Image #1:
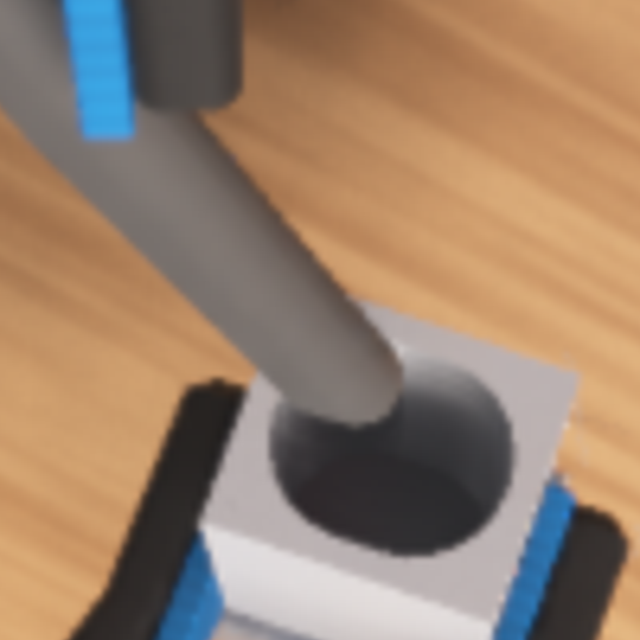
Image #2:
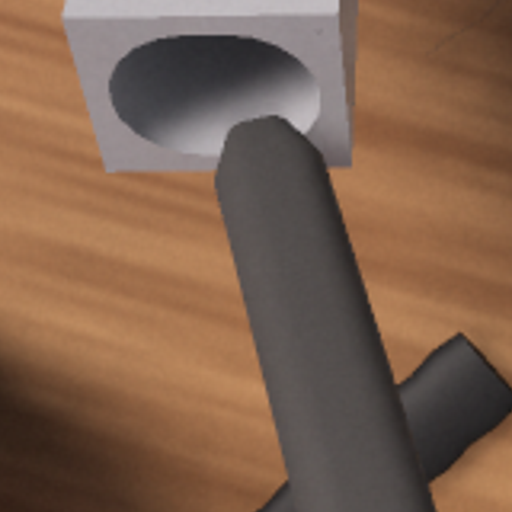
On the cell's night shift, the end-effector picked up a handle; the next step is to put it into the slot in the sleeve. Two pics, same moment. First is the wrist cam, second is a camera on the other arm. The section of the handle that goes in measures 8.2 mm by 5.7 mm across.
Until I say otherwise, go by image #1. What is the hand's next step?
Swing the handle's tail end 15.0 degrees right and 4.4 degrees down in the image, pivoting on its leading end. Shift the handle 3.2 mm down in the image. Then push it straight in.
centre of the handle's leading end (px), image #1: [357, 393]
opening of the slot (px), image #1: [391, 448]
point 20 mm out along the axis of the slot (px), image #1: [394, 376]
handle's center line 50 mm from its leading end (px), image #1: [77, 87]
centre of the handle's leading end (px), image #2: [258, 133]
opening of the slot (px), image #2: [215, 97]
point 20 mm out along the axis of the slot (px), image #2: [189, 320]
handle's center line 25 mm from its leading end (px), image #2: [337, 408]
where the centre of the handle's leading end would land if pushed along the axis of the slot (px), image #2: [260, 117]
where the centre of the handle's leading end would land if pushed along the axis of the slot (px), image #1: [357, 398]
